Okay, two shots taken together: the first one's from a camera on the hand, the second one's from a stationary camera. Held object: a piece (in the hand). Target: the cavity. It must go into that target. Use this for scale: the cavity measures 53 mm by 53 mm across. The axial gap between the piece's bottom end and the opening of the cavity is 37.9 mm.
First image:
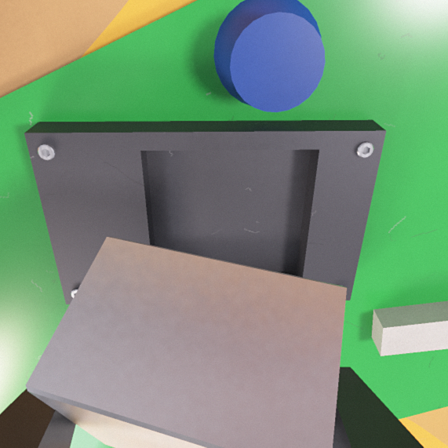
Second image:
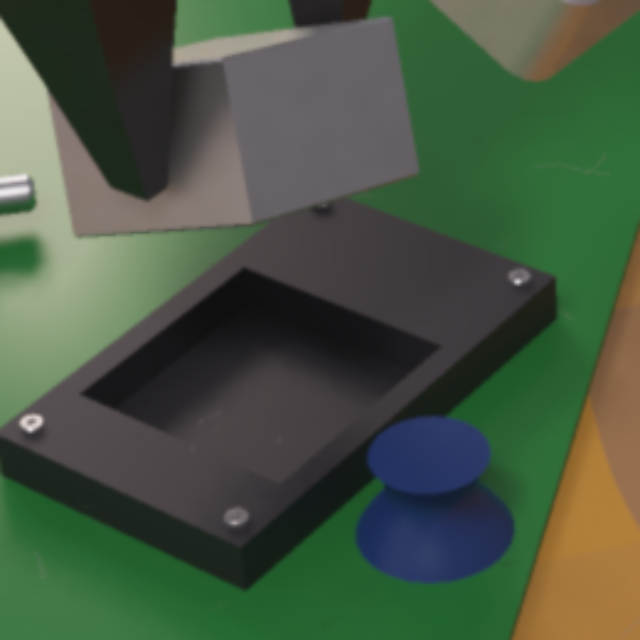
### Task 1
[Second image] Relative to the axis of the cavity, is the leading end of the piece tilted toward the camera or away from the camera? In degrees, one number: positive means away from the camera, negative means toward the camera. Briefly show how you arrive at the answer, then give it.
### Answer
If it were straight, the piece would be seen about 56° from end-on
It's seen about 84° from end-on
Its tail end leans 84 - 56 = 28° away from the camera, so its leading end points toward the camera
=> -28
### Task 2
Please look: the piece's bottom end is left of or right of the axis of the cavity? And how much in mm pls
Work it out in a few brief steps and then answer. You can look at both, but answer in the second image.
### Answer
Leading end at [247, 207], cavity at [261, 370]
Gap along the axis ≈ 37.9 mm
Pushed straight in, it lands at [264, 360]
Its miss has a component of 4.0 px right
Scale that way ≈ 4.89 px/mm
Offset = 4.0 / 4.89 = 0.8 mm
=> right, 0.8 mm
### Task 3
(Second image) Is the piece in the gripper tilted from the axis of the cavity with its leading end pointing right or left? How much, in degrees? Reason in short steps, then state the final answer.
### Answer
Leading end at [247, 207]
30 mm back along its center line: [220, 59]
If it were straight, that would be at [233, 79]
The difference has a component of 10.9 px left
At about 5.11 px/mm, that's 10.9 / 5.11 = 2.1 mm
Its tail end leans asin(2.1 / 30) = 4° that way, so its leading end points right
=> right, 4°
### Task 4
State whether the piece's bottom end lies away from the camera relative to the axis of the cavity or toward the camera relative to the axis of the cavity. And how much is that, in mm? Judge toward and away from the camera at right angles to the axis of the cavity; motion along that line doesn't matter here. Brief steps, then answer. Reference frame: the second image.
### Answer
The second image: leading end at [247, 207], cavity at [261, 370]
The first image: leading end at [224, 312], cavity at [229, 226]
Let g be the gap along the axis, d the offset away from the second image's camera, and s the offset to the right in the second image
s ≈ 0.8 mm
In the second image it looks 32.4 mm out along the axis: 0.8 g + 0.6 d = 32.4
In the first image it looks -3.0 mm across the axis (right is positive): -0.79 d - 0.61 s = -3.0
Solving: g = 38.1 mm, d = 3.2 mm
=> away, 3.2 mm
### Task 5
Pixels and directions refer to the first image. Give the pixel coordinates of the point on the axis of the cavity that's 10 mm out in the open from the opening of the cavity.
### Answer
[230, 243]
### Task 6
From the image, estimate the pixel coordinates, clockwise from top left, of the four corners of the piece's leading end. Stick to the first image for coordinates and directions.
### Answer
[111, 236], [343, 285], [309, 369], [151, 328]
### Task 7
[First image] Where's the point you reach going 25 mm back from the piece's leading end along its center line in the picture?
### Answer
[193, 419]
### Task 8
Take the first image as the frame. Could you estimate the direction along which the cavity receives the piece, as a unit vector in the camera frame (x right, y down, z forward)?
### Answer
[-0.02, -0.49, 0.87]
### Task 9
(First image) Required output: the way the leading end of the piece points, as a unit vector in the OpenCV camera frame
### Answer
[0.27, -0.76, 0.60]
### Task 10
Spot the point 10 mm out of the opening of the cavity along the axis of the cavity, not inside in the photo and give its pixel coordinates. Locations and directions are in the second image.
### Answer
[256, 330]
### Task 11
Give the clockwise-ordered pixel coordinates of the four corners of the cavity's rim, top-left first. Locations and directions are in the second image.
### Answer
[78, 394], [243, 266], [442, 346], [280, 484]
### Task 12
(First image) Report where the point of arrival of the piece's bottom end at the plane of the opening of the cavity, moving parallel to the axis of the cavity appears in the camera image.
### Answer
[220, 230]
